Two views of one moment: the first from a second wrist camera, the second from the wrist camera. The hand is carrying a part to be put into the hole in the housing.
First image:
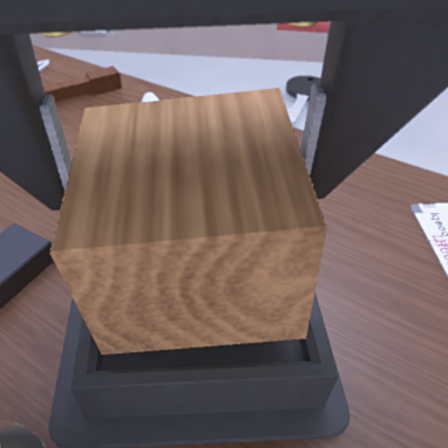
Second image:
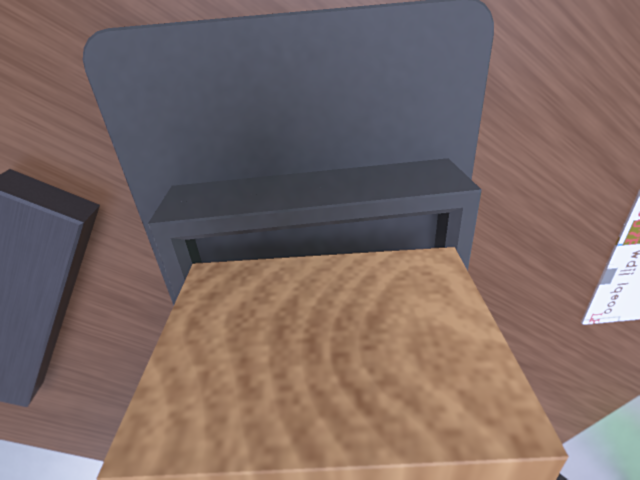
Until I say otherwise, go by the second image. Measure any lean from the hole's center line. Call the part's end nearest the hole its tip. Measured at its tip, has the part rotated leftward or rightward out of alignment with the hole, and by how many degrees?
Rightward, 4°
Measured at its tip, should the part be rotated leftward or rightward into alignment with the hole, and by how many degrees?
Leftward, 4°
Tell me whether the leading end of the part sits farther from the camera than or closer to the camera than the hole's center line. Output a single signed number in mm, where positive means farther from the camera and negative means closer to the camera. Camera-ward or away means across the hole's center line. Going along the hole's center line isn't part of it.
0.2
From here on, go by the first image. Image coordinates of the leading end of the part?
(198, 268)
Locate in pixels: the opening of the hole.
(198, 278)
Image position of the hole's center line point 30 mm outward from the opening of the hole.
(196, 205)
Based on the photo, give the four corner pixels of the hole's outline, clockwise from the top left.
(112, 219), (275, 212), (312, 357), (94, 367)
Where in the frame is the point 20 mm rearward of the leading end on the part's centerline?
(191, 221)
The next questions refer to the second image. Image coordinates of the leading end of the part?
(329, 343)
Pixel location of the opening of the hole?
(327, 328)
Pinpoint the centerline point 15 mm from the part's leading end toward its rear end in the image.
(331, 399)
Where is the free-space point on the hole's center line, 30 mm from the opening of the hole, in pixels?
(342, 445)
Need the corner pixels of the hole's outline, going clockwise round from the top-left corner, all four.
(182, 244), (452, 216), (430, 387), (235, 409)
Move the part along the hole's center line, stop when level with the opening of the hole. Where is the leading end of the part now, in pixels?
(327, 328)
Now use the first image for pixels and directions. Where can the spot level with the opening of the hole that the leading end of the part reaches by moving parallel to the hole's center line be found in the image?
(198, 279)
